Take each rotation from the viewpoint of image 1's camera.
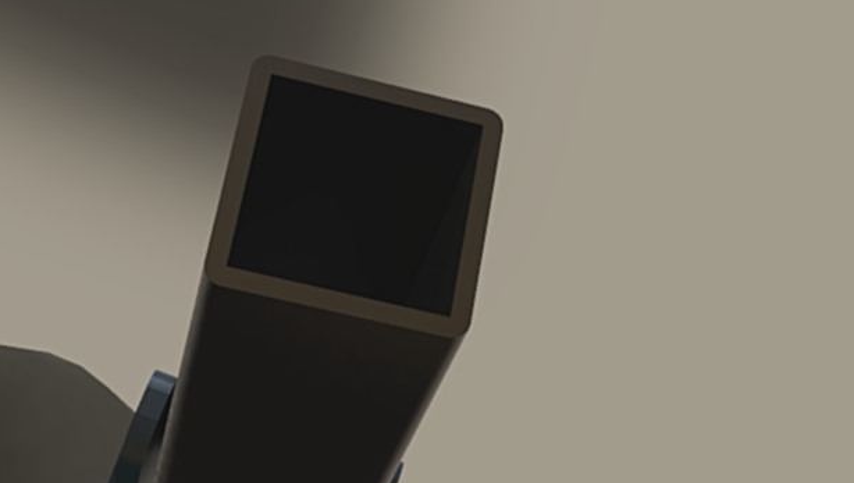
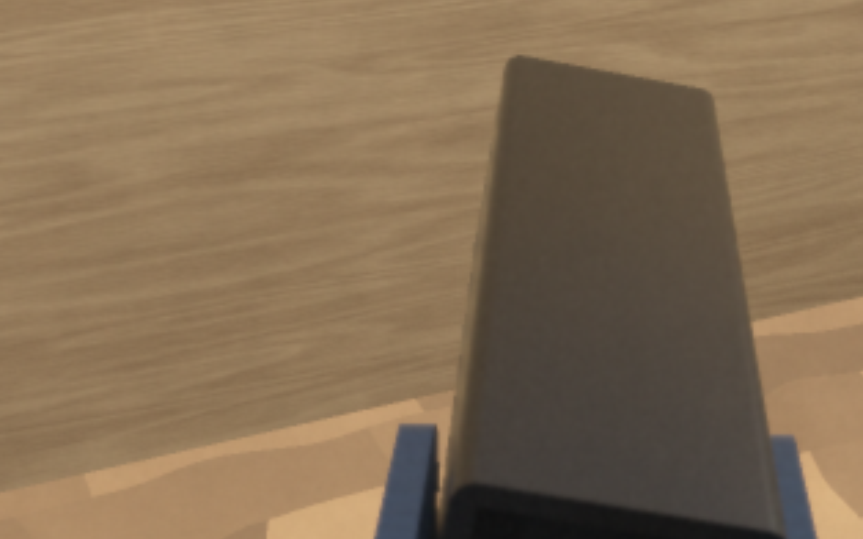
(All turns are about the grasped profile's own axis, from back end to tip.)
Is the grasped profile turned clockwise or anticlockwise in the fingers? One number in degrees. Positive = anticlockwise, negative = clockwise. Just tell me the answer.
+9
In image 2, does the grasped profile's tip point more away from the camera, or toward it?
away
